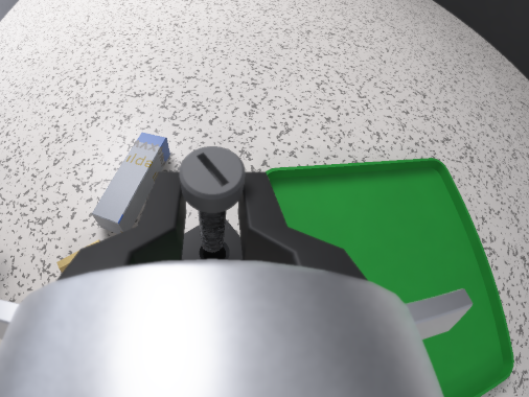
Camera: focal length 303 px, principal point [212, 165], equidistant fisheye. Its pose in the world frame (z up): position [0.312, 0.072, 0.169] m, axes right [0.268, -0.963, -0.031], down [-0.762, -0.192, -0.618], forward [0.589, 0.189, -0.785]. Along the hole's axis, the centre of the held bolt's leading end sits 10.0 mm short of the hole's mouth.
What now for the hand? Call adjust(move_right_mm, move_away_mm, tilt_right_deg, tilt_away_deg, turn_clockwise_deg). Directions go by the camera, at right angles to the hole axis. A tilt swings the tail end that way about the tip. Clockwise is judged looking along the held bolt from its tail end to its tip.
adjust(0.7, -0.8, -2, 1, 0)

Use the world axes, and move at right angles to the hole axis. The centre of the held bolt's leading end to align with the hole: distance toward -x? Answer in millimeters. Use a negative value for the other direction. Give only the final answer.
0.6

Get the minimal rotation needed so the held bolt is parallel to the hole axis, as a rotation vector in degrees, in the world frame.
[-2, 0, 0]

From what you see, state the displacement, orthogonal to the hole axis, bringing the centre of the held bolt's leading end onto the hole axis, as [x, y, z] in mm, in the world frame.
[-0.6, -0.9, 0.0]

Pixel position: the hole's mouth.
[214, 252]

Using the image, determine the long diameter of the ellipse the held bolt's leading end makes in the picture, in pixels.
22 px

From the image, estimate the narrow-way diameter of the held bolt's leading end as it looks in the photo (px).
20 px

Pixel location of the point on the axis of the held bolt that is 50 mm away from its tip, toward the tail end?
[212, 173]

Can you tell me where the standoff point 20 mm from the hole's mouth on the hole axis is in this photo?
[213, 233]

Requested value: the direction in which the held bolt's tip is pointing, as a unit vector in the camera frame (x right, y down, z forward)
[0.00, 0.61, 0.79]

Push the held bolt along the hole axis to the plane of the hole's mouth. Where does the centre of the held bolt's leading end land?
[212, 250]
